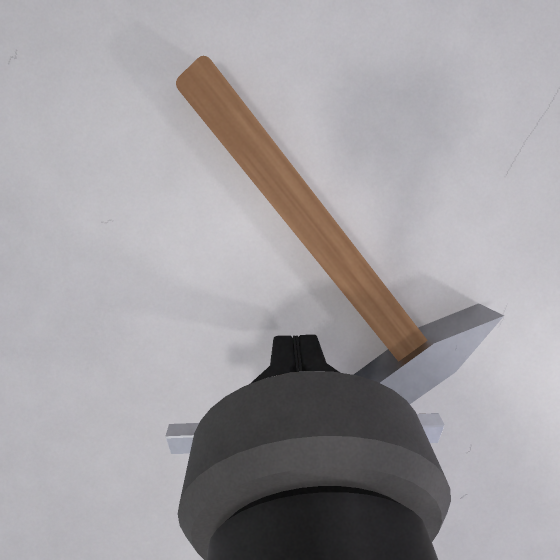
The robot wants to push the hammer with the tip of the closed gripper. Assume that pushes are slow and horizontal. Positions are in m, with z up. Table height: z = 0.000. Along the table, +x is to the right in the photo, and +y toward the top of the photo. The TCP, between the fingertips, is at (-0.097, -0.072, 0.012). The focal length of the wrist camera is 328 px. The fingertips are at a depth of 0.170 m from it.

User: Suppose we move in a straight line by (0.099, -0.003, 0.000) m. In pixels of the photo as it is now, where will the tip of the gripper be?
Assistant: (483, 346)

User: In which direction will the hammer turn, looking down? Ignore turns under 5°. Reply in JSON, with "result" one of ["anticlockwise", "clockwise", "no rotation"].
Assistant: {"result": "clockwise"}

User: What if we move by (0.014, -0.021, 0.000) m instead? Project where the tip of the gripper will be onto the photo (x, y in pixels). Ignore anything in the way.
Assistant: (321, 380)

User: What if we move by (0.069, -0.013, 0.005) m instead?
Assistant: (428, 368)
